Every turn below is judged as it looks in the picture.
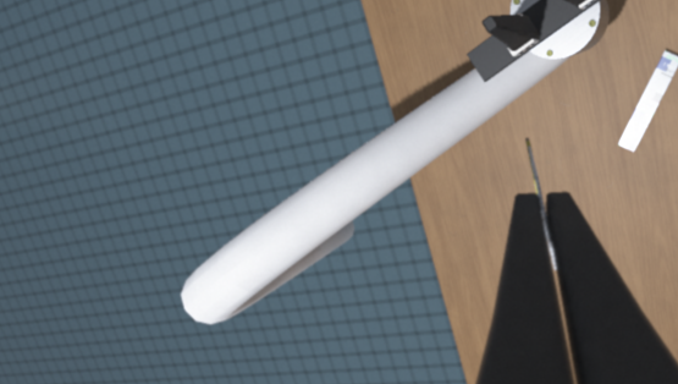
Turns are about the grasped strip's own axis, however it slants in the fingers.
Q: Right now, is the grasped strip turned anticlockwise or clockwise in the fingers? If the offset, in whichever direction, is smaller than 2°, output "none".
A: Anticlockwise
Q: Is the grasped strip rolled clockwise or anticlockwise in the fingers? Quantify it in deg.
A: 11° anticlockwise
